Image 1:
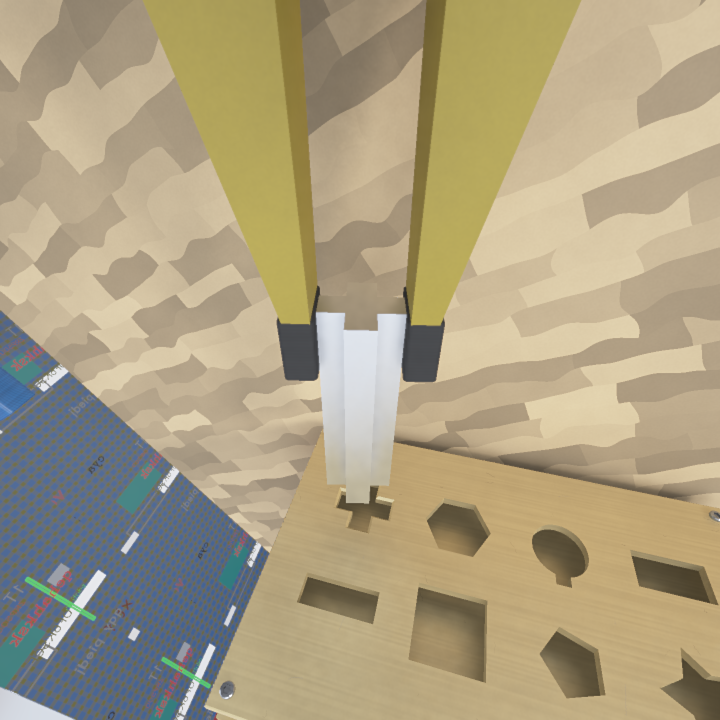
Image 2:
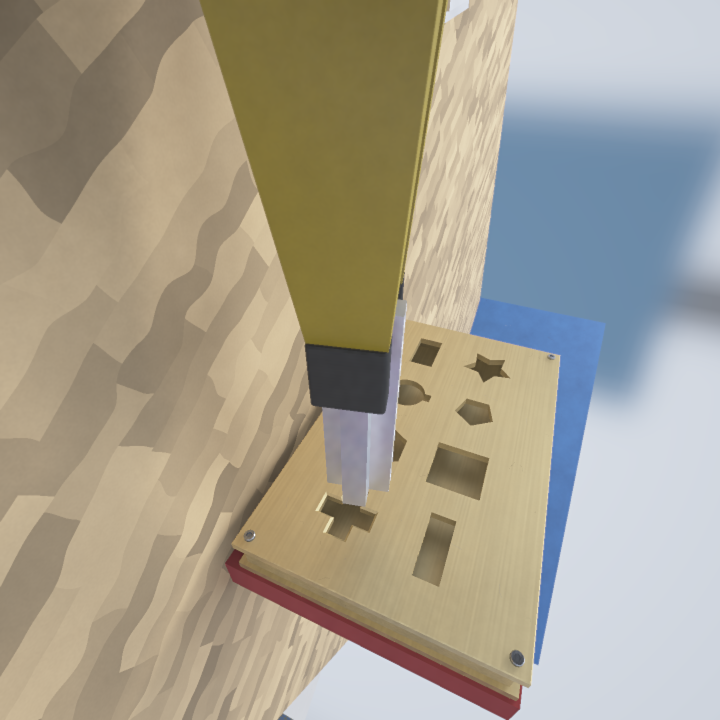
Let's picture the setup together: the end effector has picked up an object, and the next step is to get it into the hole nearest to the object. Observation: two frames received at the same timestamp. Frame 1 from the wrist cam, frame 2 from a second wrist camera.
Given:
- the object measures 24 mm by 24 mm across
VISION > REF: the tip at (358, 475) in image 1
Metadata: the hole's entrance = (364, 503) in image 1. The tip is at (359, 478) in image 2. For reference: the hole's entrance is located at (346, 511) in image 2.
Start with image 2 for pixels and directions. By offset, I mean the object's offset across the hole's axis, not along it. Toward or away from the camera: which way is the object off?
Toward the camera

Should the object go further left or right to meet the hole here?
left

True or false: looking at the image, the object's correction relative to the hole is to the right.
False

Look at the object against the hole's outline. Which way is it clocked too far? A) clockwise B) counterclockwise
B

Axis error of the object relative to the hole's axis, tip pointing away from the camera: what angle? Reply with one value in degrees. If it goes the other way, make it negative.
0
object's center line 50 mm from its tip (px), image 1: (360, 383)
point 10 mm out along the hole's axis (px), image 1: (364, 491)
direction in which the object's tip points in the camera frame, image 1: [-0.01, 0.77, 0.64]
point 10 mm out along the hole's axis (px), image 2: (346, 498)
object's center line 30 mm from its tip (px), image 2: (360, 426)
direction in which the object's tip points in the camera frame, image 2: [-0.01, 0.78, 0.63]
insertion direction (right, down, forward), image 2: [0.00, 0.77, 0.63]
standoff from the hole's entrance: 30.5 mm
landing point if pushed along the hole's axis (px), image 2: (359, 519)
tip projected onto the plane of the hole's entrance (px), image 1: (358, 516)

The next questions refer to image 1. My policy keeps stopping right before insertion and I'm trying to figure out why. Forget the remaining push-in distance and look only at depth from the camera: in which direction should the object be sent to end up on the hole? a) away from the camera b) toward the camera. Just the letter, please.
a

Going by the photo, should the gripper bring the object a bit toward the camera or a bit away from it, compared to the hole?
A bit away from the camera, 6.2 mm.
